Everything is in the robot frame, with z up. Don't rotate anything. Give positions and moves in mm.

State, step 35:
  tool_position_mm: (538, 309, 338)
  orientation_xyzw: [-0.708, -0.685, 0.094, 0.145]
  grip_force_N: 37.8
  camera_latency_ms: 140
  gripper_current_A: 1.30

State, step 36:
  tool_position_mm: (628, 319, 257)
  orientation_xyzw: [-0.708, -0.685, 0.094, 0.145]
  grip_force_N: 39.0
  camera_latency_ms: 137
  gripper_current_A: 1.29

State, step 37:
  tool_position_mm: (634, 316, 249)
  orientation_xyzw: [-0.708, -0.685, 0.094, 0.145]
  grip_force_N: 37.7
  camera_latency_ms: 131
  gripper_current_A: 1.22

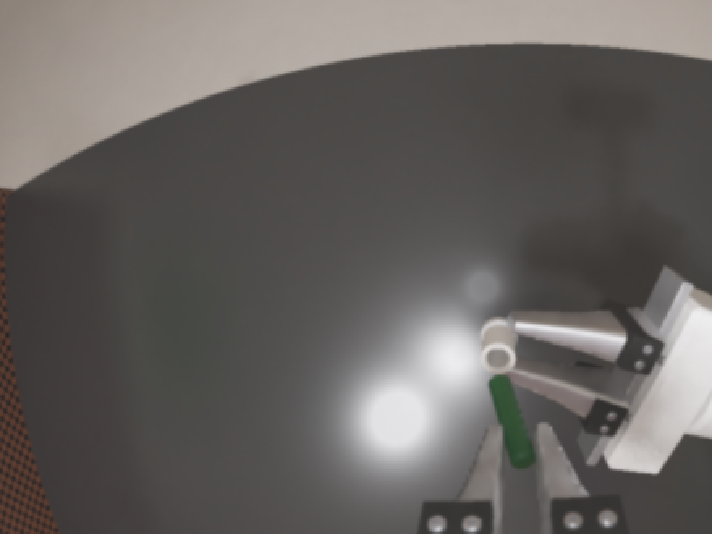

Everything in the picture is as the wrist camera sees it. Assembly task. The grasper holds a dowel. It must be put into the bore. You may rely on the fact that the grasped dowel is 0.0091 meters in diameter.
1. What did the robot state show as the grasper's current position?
(634, 316, 249)
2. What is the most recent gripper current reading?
1.22 A
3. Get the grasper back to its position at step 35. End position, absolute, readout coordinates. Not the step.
(538, 309, 338)
